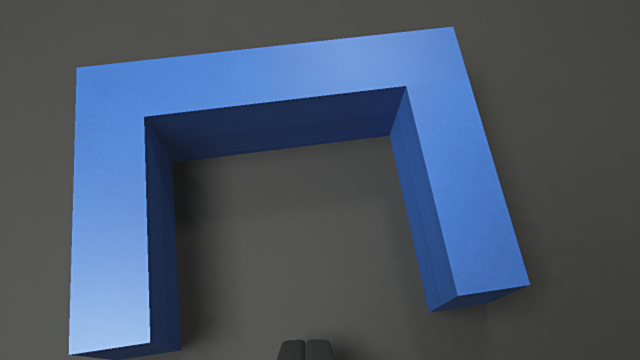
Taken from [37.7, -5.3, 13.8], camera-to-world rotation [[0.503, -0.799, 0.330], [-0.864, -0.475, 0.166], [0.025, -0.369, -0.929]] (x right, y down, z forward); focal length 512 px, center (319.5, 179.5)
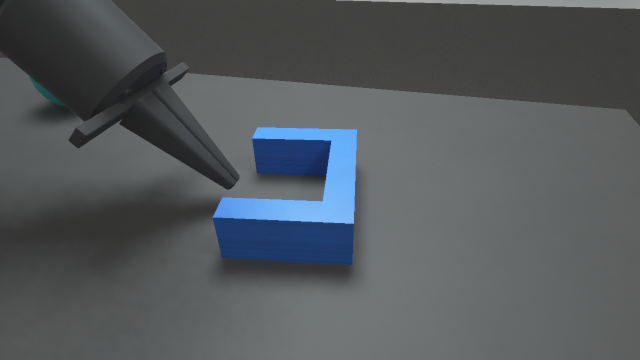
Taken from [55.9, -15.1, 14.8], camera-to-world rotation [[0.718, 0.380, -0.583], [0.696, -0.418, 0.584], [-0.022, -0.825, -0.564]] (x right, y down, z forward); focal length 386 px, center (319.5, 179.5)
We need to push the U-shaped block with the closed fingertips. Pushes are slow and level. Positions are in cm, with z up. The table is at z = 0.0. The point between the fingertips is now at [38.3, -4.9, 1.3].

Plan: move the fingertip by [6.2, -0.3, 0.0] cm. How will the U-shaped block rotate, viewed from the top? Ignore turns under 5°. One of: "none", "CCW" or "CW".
CCW

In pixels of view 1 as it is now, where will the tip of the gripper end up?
[431, 147]

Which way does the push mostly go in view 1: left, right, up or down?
up

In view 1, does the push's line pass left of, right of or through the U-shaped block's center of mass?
Right of it
